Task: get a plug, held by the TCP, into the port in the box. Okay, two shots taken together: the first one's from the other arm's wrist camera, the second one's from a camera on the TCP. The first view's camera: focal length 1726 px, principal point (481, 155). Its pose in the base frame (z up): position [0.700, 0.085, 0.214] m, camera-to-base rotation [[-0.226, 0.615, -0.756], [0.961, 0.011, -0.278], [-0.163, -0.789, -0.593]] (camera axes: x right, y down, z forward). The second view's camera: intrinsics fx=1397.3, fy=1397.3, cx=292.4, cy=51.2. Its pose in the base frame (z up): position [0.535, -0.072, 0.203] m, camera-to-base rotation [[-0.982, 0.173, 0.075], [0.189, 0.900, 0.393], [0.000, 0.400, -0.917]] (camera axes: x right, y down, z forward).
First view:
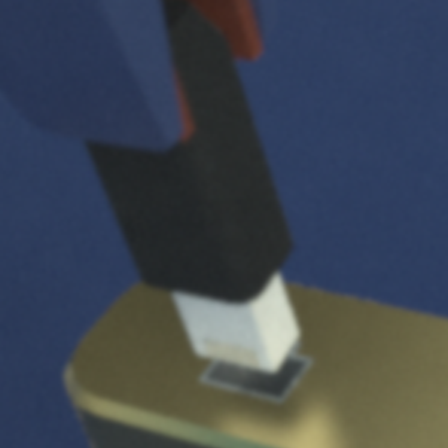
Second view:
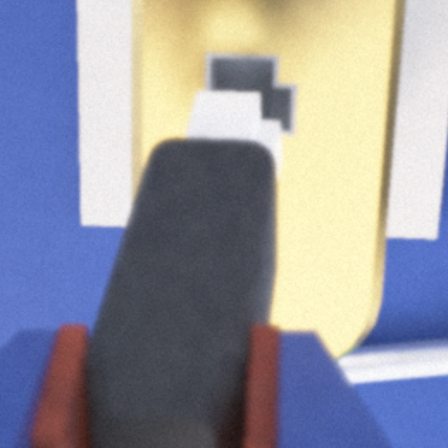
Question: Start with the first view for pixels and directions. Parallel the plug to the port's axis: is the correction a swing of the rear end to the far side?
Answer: Yes

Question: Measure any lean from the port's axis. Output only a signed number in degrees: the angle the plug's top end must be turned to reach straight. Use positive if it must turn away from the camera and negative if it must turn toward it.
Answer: 3.8

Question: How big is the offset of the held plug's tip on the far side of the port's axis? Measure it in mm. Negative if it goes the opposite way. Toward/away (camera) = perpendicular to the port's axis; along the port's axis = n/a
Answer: -1.4

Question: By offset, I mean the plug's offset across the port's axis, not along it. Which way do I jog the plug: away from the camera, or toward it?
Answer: away

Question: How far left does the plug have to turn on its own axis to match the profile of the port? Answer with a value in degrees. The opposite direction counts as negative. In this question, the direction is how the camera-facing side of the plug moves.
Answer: 2.6

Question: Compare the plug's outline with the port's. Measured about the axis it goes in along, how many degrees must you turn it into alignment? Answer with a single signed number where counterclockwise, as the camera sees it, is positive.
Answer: -2.6 degrees

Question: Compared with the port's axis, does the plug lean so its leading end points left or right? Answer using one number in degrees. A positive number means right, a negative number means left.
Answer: 1.2

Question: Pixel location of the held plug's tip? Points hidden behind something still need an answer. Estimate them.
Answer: (248, 345)

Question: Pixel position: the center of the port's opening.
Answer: (256, 370)

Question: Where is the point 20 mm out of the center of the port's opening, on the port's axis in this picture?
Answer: (217, 255)

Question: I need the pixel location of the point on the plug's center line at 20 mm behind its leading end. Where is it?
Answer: (207, 233)

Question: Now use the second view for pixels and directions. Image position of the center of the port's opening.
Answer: (240, 107)

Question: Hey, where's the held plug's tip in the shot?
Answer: (229, 139)

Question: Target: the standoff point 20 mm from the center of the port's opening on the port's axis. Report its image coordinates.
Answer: (234, 196)

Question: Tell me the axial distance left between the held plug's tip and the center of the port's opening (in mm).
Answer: 5.7

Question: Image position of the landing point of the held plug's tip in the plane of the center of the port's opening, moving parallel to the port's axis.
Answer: (232, 115)

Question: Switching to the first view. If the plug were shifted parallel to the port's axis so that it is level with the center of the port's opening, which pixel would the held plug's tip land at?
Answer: (259, 377)
